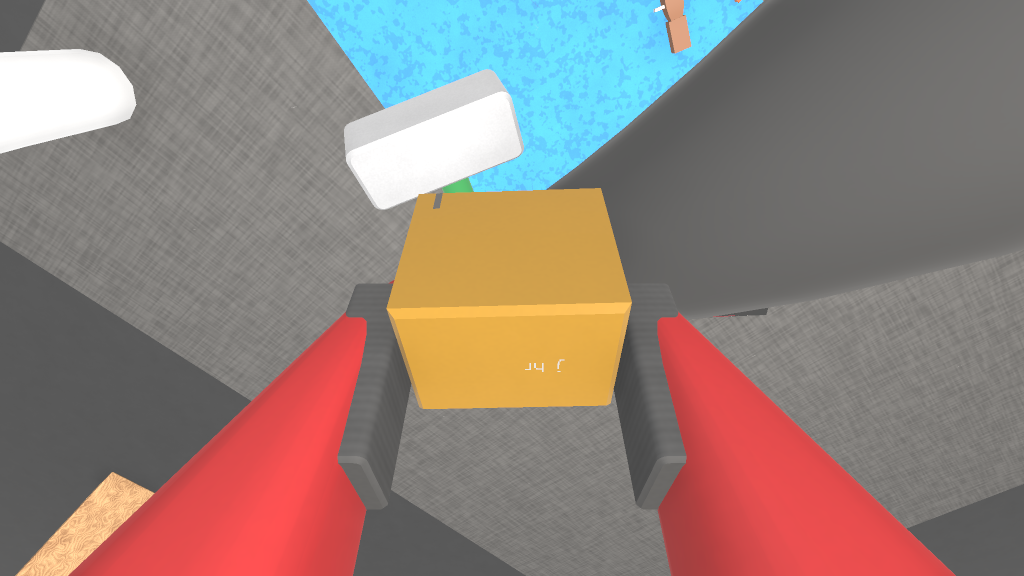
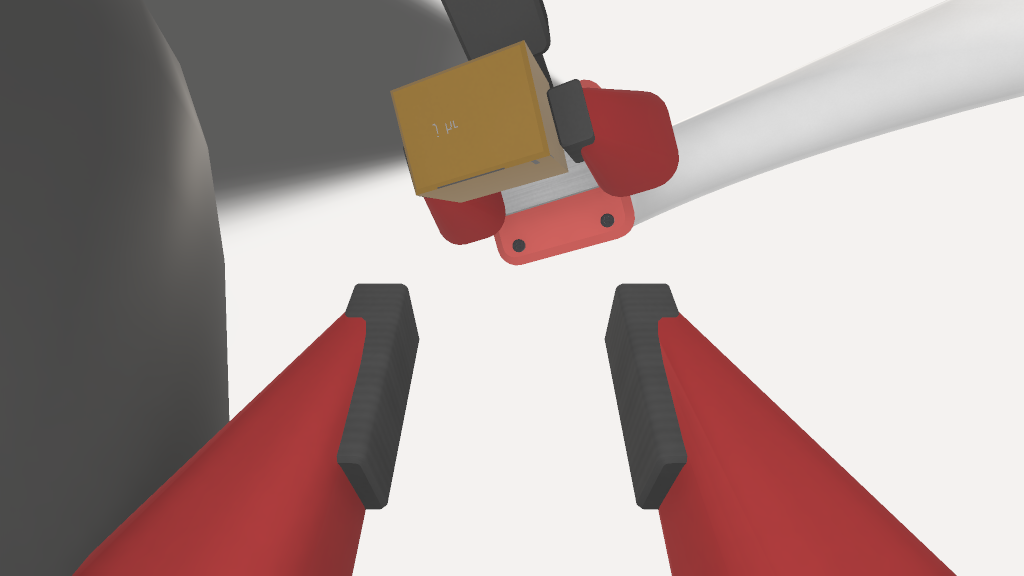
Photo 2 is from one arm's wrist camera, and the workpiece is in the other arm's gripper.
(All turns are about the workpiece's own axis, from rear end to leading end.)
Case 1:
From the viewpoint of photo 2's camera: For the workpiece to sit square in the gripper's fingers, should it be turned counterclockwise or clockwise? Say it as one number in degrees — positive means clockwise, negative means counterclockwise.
-2
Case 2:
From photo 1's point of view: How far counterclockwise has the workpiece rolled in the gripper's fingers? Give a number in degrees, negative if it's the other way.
2
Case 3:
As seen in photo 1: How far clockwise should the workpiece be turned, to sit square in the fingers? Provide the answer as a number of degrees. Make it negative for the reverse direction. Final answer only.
2
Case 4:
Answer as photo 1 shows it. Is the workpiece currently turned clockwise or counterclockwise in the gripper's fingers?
Counterclockwise
